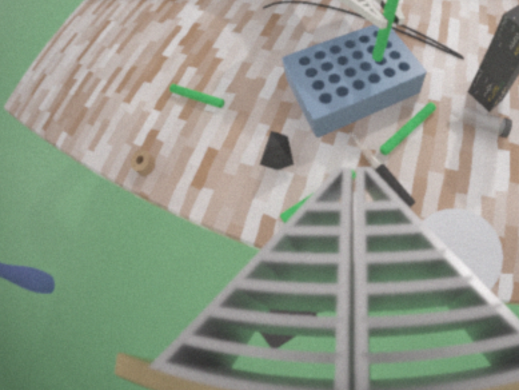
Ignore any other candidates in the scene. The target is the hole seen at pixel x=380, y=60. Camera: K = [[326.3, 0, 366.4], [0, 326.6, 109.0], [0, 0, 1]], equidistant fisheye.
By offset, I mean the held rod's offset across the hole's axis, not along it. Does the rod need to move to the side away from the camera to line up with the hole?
Yes
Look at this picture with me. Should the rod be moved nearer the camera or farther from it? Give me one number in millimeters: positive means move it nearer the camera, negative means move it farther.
-5.7 mm
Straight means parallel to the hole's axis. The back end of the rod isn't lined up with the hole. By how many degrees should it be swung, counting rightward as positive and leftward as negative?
-6.6°
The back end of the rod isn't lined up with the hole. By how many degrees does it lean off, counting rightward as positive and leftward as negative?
+6.6°
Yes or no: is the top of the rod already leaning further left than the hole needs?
no
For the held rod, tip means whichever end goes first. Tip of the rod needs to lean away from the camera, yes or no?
Yes
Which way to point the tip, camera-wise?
Away from the camera.
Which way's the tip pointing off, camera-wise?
Toward the camera.
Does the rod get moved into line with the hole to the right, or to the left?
right
